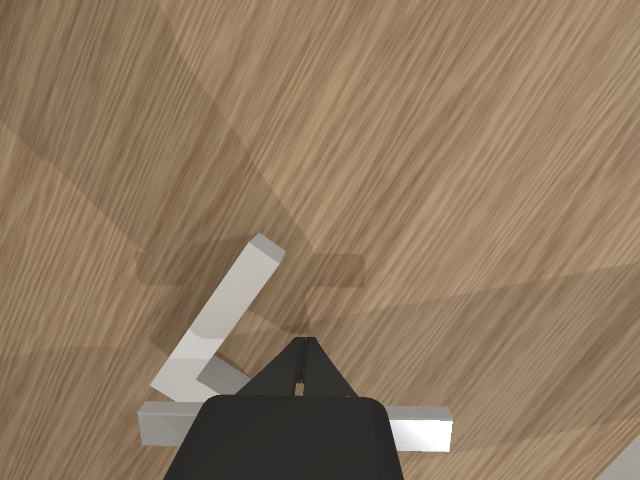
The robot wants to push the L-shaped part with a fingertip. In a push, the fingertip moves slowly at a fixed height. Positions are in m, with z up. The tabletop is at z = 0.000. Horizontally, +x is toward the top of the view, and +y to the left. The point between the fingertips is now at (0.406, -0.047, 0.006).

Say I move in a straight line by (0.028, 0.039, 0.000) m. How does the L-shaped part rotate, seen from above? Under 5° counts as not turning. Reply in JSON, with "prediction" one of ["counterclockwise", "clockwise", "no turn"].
{"prediction": "counterclockwise"}

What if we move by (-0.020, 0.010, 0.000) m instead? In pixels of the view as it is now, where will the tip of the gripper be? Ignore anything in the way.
(285, 377)
